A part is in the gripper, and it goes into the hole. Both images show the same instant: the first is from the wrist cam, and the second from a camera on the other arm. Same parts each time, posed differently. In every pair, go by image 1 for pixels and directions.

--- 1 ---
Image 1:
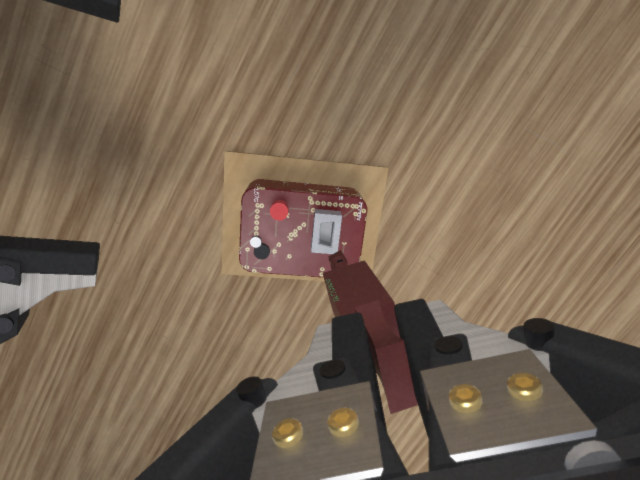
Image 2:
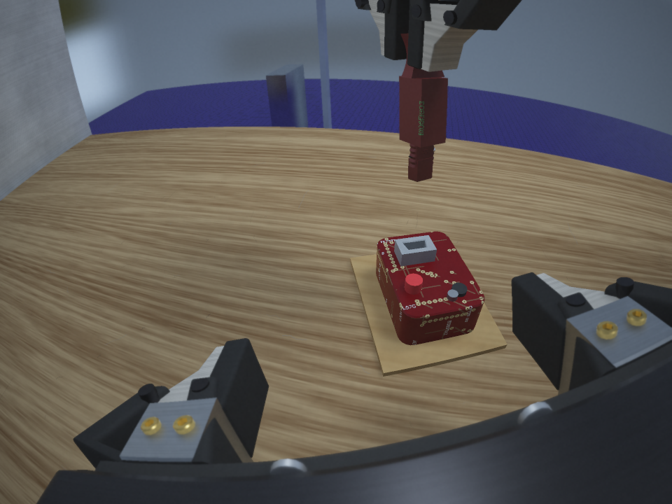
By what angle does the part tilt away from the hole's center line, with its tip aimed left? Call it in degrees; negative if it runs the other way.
6.5
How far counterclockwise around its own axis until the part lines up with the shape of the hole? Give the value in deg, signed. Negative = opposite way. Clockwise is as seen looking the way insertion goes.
-19.7
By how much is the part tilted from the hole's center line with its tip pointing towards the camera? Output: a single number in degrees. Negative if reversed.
2.1
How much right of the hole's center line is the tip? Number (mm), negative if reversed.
2
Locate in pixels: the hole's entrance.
(326, 234)
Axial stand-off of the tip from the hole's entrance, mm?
35 mm

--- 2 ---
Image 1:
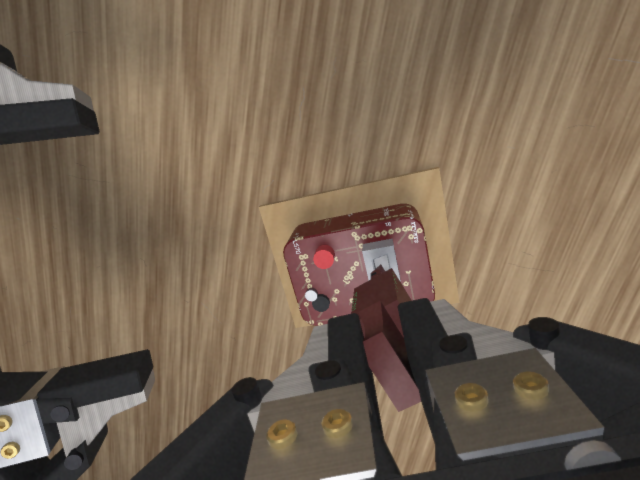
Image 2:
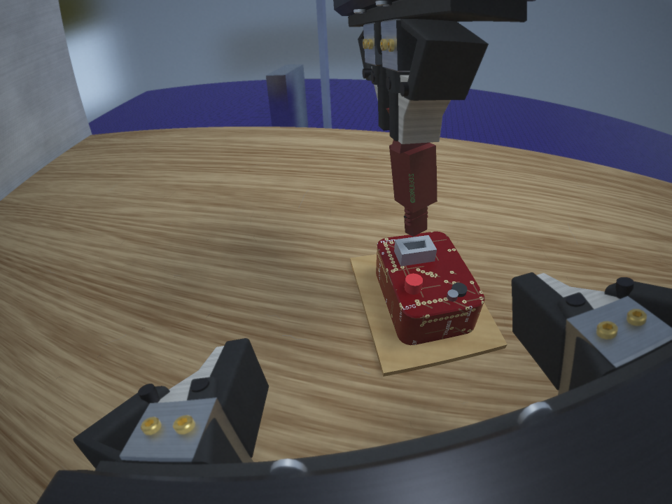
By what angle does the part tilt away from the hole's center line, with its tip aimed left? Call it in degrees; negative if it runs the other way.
0.6
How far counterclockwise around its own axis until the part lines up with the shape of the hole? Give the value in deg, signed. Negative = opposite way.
-19.1
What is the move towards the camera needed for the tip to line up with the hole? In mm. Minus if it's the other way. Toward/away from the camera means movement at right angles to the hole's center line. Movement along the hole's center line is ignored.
0
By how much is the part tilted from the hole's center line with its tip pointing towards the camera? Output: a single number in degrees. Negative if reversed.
-7.3
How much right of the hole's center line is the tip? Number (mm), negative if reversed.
0
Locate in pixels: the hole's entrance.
(382, 270)
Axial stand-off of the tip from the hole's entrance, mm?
8 mm

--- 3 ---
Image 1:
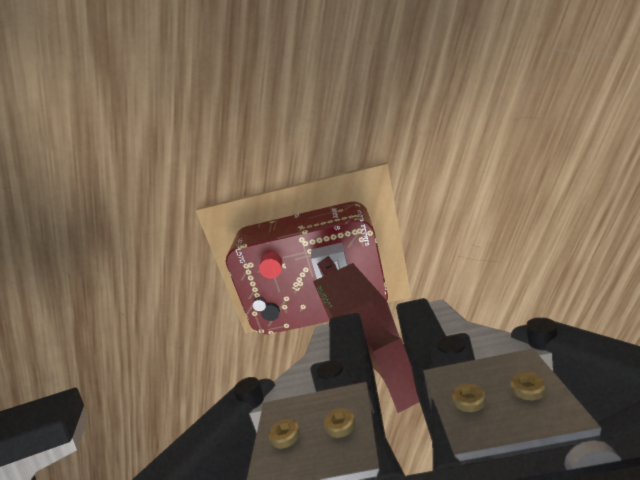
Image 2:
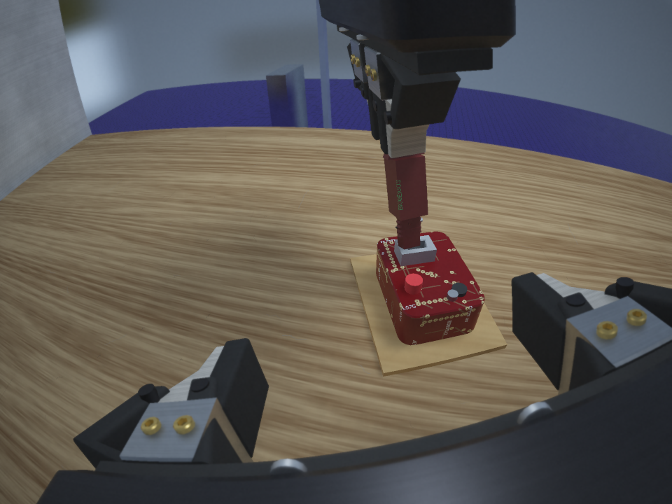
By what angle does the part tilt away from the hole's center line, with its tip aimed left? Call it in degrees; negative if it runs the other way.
13.1
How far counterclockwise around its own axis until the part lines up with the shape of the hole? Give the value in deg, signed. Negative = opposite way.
-6.2
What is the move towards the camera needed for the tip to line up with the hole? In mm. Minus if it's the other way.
-3
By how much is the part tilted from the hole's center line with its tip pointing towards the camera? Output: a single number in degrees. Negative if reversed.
-6.1
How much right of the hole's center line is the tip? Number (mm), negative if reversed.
-2
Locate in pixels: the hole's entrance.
(333, 277)
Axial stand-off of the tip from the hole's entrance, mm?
1 mm

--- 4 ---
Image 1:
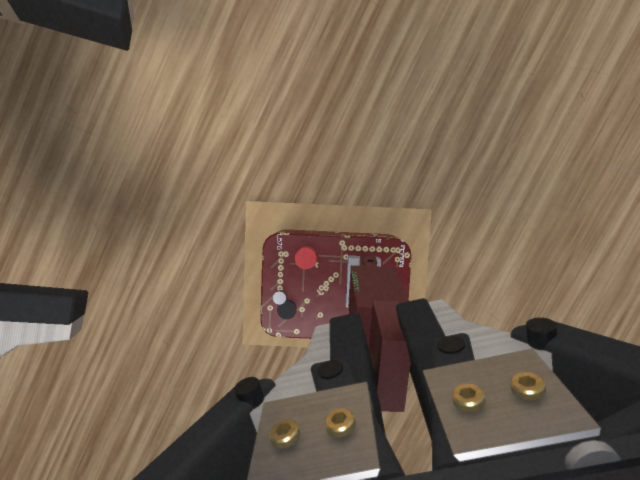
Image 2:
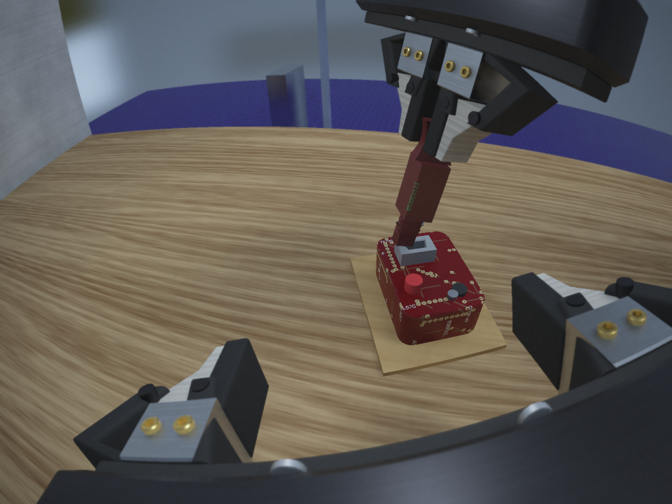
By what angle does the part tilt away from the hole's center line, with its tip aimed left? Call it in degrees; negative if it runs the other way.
1.1
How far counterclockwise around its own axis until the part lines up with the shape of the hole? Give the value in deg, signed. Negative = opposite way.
-0.1
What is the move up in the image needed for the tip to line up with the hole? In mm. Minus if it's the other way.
-6
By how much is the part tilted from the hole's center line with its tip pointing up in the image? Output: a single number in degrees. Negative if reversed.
13.3
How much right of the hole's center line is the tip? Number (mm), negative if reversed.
1
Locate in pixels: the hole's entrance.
(363, 283)
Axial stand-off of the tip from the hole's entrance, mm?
1 mm

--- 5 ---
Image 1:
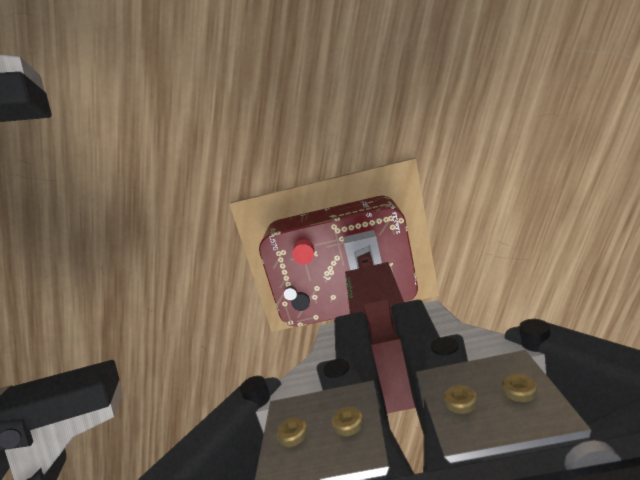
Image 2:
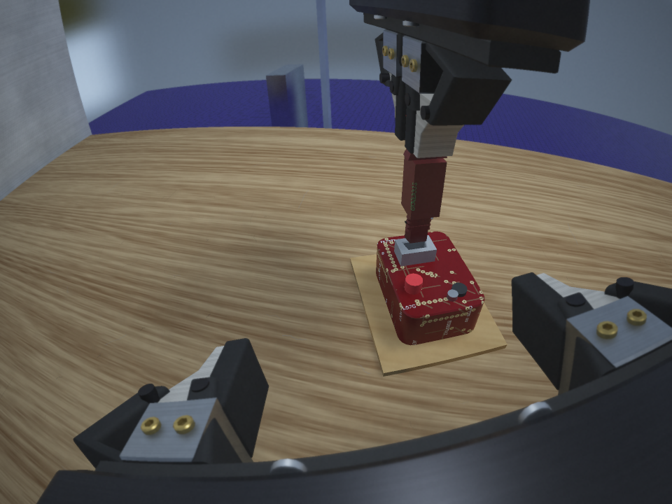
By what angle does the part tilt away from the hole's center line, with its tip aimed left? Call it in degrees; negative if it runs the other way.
0.0
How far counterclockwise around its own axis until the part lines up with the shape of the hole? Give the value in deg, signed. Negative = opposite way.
0.0
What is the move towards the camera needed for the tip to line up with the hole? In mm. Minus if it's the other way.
0
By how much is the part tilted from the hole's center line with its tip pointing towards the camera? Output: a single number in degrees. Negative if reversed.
0.0
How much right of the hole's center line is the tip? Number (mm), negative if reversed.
0
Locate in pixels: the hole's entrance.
(365, 262)
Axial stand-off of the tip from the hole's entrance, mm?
3 mm
